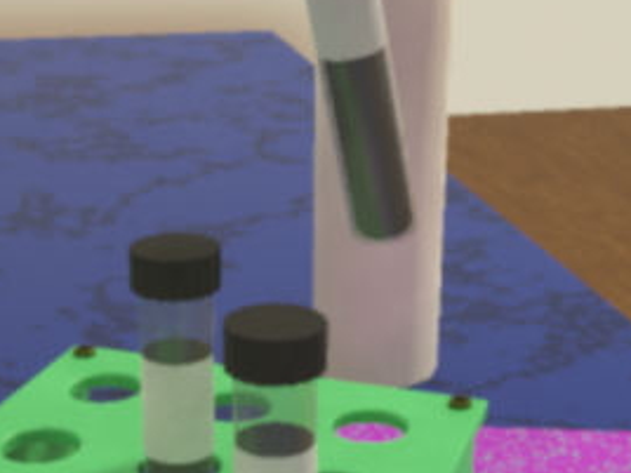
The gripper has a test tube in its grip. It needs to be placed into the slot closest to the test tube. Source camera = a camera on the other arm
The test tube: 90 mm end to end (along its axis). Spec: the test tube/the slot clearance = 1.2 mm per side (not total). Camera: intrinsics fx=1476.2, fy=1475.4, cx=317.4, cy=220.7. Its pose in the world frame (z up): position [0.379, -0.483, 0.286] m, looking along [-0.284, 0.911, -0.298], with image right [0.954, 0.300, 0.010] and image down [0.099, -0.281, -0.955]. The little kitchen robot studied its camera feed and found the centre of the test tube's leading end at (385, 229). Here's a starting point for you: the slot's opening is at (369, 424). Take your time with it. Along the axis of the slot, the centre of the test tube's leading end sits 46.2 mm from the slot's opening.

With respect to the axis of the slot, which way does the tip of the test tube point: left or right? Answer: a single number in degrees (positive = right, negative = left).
11
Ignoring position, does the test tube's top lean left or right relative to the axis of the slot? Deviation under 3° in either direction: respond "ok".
Left
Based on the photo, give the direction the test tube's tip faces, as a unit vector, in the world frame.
[0.13, 0.24, -0.96]
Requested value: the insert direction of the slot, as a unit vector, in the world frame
[0.00, 0.00, -1.00]
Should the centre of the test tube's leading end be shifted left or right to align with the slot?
Left
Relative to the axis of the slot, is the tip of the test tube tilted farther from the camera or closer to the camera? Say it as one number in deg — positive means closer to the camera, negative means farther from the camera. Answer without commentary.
-11
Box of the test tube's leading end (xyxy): [355, 214, 415, 245]
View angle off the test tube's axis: 61°
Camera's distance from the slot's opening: 34.4 cm
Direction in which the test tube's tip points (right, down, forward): [0.18, 0.87, 0.47]
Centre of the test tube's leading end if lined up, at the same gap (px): (373, 234)
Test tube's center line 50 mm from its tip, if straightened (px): (391, 6)
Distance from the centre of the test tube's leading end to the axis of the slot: 4.6 mm
